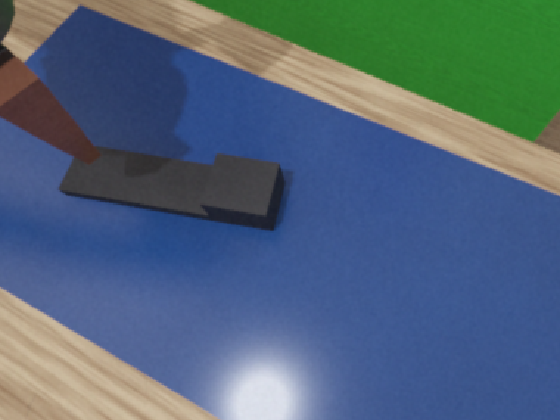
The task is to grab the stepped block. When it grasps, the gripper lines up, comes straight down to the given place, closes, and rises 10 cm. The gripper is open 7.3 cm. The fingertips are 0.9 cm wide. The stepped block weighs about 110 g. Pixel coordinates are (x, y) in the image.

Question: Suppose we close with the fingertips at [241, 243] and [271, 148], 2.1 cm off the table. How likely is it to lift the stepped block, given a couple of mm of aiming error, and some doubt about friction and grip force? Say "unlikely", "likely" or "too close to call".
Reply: likely
